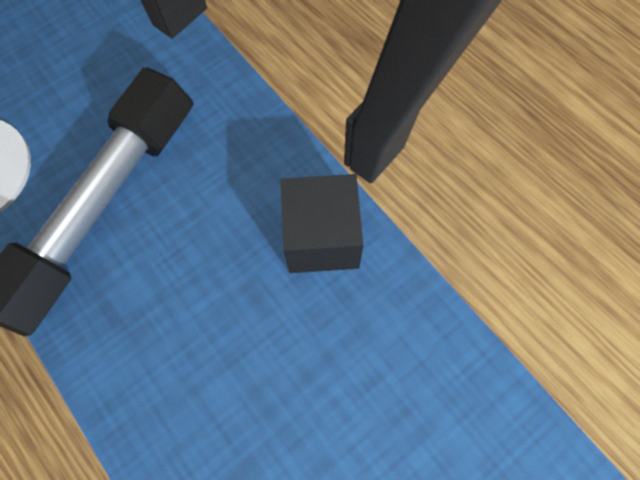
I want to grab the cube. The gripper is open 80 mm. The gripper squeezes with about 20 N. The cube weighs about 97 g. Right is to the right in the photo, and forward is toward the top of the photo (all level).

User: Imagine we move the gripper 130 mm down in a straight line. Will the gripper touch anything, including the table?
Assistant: No.
